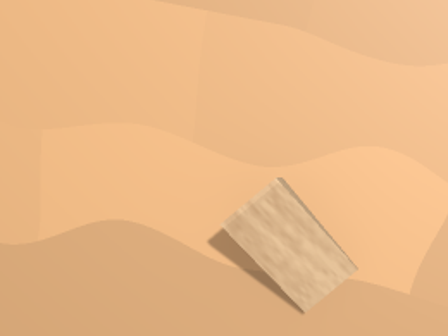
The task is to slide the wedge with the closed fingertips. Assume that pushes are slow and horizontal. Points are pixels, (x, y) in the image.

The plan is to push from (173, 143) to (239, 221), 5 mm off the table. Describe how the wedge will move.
It slides, and turns counterclockwise by about 30° (seen from above).
